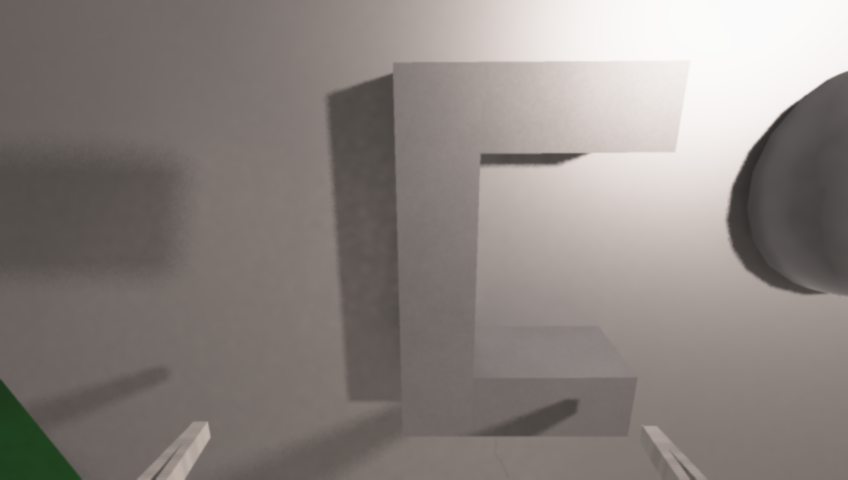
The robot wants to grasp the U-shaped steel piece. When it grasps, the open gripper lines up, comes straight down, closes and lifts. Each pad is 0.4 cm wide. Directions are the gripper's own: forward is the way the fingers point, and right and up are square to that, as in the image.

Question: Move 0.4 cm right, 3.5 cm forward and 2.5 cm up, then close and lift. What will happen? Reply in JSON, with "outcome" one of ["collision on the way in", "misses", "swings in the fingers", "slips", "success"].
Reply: {"outcome": "success"}

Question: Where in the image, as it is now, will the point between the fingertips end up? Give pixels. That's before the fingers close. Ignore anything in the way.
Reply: (441, 262)
